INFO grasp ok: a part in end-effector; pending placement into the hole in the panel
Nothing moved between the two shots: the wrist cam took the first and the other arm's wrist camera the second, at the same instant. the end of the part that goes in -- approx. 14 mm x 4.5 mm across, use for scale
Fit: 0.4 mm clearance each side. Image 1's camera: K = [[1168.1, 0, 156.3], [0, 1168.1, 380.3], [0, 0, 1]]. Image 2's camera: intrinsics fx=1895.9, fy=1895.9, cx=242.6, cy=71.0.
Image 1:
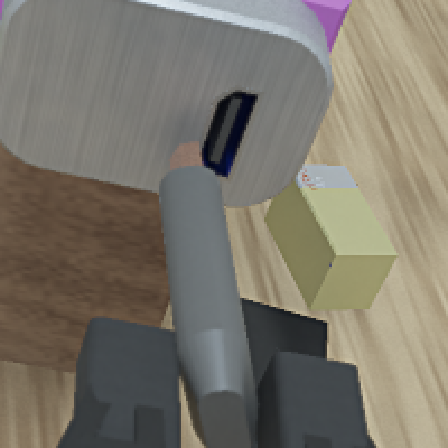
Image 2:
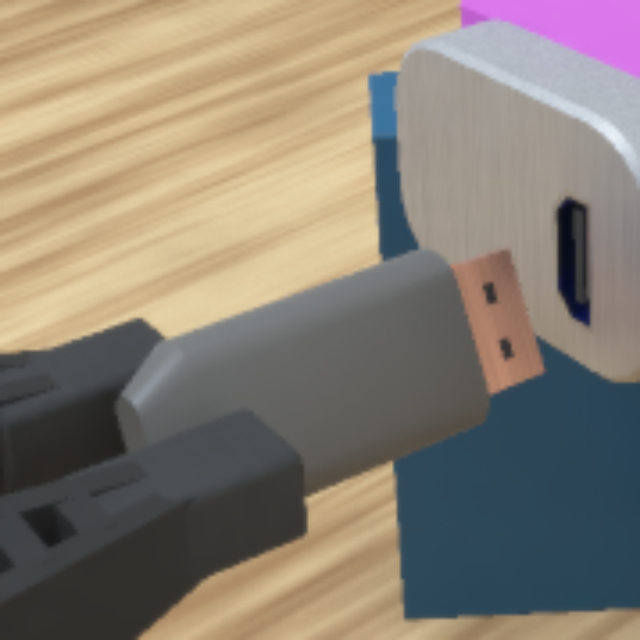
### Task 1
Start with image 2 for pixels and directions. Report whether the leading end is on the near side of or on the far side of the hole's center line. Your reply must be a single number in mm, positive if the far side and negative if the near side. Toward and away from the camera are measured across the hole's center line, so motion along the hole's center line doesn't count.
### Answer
6
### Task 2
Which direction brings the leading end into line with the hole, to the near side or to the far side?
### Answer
Near side
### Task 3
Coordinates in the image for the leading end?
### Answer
(516, 309)
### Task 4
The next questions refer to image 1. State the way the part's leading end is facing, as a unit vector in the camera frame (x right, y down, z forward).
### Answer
[-0.06, -0.71, 0.70]
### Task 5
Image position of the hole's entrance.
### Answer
(225, 133)
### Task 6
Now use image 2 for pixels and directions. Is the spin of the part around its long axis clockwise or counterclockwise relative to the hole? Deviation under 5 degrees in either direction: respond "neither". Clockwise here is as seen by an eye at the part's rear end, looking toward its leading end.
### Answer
Counterclockwise
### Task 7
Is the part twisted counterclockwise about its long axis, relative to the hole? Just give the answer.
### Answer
Yes
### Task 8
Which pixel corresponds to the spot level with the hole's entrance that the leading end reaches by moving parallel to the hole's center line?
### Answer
(553, 295)
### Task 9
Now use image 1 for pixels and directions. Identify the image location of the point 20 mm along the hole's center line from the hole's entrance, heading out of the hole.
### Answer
(231, 220)
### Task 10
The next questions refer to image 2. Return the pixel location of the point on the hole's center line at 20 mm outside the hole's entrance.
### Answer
(420, 316)
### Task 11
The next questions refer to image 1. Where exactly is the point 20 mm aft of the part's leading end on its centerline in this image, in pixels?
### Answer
(203, 272)
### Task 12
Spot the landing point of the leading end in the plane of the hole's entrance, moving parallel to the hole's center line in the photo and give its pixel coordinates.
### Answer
(189, 162)
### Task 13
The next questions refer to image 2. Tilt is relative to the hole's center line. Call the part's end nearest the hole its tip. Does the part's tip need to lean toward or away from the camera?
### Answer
It needs to lean toward the camera.
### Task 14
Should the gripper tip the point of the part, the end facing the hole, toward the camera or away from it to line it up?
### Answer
Toward the camera
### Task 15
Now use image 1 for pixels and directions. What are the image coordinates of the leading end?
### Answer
(190, 183)
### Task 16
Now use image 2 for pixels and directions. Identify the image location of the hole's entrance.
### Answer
(573, 259)
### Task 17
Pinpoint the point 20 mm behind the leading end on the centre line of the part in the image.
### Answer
(369, 367)
